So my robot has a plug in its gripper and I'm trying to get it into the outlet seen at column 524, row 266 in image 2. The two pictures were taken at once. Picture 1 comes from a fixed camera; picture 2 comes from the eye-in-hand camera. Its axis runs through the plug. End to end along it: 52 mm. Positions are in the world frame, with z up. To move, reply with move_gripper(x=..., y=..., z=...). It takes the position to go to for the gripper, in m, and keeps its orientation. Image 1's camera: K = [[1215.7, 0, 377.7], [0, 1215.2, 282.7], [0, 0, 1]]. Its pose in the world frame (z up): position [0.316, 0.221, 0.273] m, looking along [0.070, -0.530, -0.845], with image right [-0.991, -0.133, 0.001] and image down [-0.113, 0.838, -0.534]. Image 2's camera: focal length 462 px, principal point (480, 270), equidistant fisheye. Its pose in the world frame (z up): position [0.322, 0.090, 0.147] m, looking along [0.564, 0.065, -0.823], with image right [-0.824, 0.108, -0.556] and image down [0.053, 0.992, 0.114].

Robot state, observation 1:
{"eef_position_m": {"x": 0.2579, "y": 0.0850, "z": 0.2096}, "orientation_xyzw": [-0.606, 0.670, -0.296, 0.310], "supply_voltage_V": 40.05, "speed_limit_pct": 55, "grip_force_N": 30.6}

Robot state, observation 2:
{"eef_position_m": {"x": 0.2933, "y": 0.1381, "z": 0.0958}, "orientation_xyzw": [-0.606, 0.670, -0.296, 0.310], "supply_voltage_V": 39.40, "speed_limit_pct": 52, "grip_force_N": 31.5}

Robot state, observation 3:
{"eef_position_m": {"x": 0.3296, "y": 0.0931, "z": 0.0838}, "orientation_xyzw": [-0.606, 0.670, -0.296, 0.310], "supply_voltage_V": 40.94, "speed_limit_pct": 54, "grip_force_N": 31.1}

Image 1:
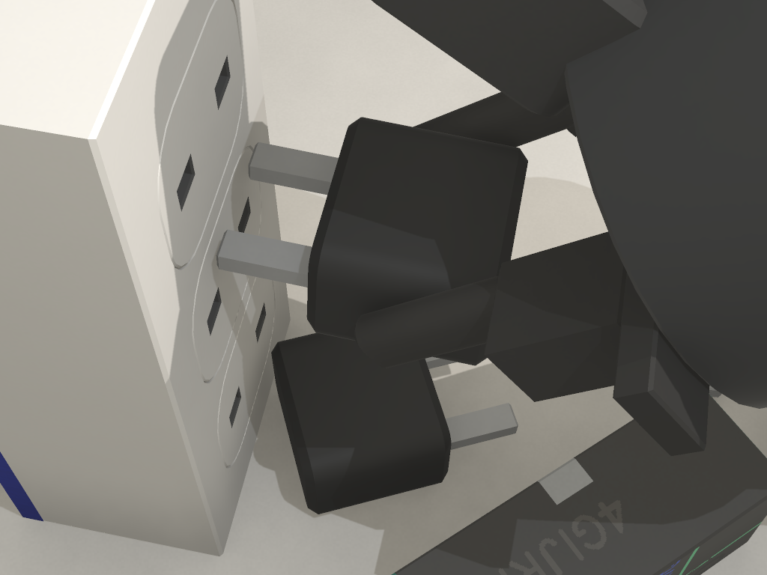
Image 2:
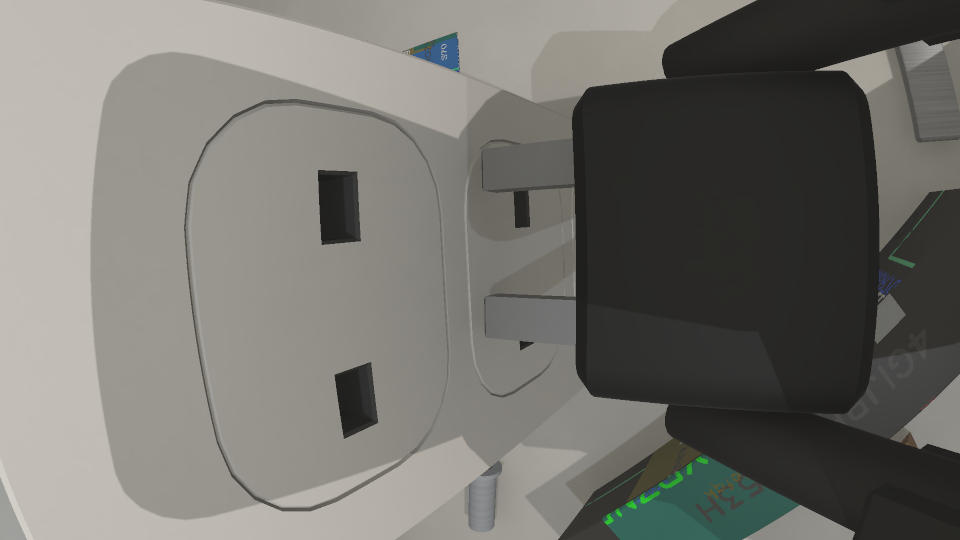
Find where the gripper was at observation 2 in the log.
{"x": 0.2933, "y": 0.1381, "z": 0.0958}
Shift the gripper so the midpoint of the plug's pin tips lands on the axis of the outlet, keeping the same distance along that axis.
move_gripper(x=0.3300, y=0.0982, z=0.0699)
